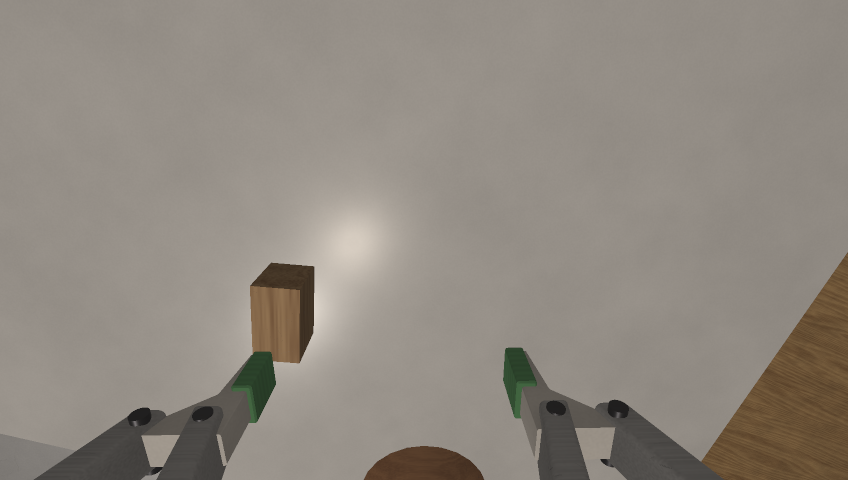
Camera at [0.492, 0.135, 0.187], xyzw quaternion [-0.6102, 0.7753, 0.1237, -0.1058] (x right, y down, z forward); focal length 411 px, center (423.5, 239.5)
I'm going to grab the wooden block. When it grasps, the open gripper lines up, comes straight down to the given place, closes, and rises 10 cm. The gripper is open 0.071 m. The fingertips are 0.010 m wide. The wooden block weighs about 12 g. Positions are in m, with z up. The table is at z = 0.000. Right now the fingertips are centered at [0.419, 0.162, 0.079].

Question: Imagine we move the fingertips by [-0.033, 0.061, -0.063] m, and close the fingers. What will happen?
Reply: The fingers miss it, and close on air.
